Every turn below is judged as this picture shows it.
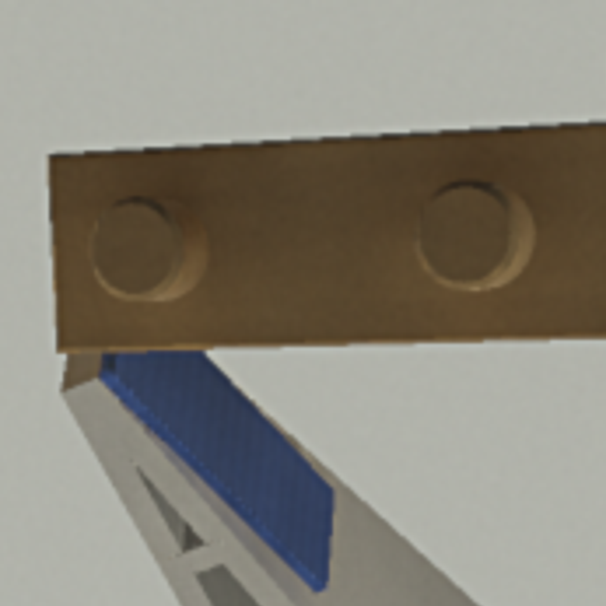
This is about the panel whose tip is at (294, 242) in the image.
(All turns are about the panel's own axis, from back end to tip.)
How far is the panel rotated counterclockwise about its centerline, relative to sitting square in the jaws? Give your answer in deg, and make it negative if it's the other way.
-19.0

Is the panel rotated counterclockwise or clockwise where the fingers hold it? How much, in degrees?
19.0 degrees clockwise
